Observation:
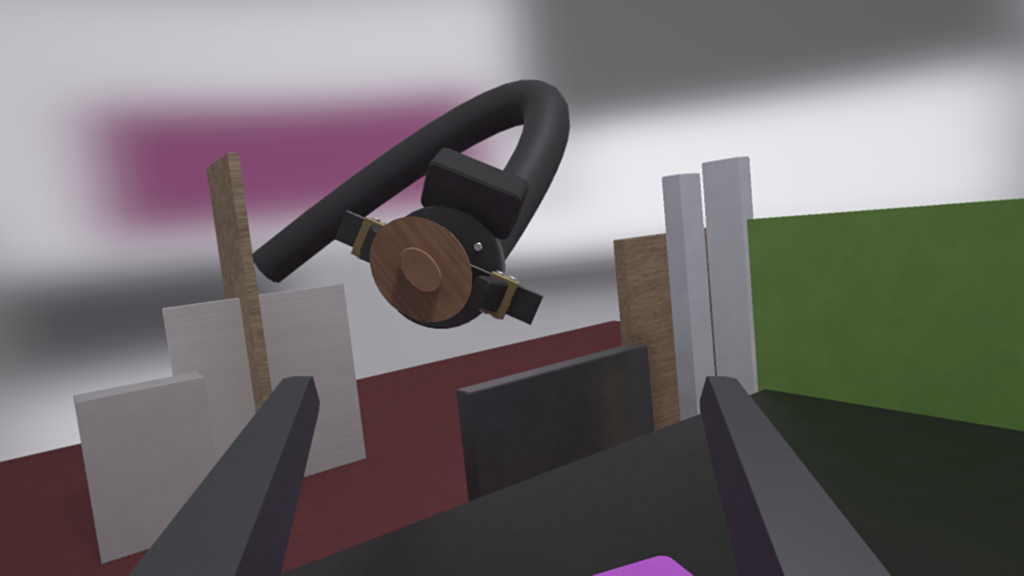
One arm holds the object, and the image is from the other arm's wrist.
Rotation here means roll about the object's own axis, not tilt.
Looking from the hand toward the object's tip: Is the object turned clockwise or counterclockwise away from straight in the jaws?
Counterclockwise

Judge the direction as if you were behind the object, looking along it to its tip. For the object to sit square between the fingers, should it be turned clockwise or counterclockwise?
Clockwise

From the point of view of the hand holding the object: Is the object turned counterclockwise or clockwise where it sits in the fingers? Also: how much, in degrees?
Counterclockwise, 27°

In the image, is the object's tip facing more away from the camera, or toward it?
Toward

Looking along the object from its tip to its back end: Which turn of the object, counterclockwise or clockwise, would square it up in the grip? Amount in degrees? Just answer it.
Counterclockwise, 27°
